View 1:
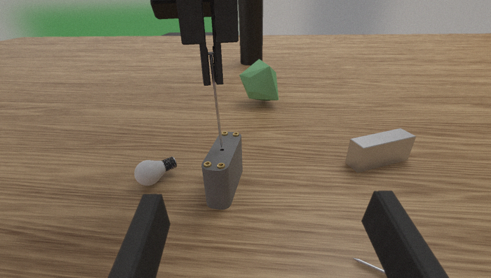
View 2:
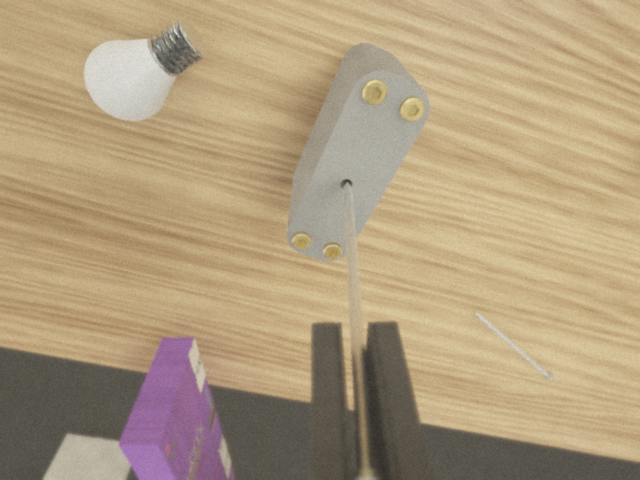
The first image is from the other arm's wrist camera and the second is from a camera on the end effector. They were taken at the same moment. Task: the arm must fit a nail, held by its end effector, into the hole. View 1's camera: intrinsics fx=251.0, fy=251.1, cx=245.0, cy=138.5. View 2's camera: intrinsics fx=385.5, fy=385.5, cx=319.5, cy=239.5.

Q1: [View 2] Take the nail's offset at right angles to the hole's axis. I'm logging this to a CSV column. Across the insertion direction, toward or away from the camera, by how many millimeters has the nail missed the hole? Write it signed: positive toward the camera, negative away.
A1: 1.3

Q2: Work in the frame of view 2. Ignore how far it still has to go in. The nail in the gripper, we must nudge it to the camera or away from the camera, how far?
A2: Away from the camera, 1.3 mm.

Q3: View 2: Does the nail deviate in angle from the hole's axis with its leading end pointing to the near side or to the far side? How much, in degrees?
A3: Near side, 1 degree

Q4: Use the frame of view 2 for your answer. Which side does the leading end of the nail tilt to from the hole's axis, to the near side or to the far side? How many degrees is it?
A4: Near side, 1 degree

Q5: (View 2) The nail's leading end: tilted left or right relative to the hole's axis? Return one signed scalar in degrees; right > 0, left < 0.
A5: 2
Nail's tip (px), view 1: (221, 147)
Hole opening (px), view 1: (222, 149)
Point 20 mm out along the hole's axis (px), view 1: (220, 128)
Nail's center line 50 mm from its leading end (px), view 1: (215, 90)
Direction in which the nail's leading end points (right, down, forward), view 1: [0.05, 0.85, 0.53]
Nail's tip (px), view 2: (347, 182)
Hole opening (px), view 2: (346, 184)
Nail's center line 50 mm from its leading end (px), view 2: (356, 320)
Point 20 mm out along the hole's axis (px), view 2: (351, 223)
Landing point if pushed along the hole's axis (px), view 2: (346, 180)
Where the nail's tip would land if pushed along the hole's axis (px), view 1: (221, 148)
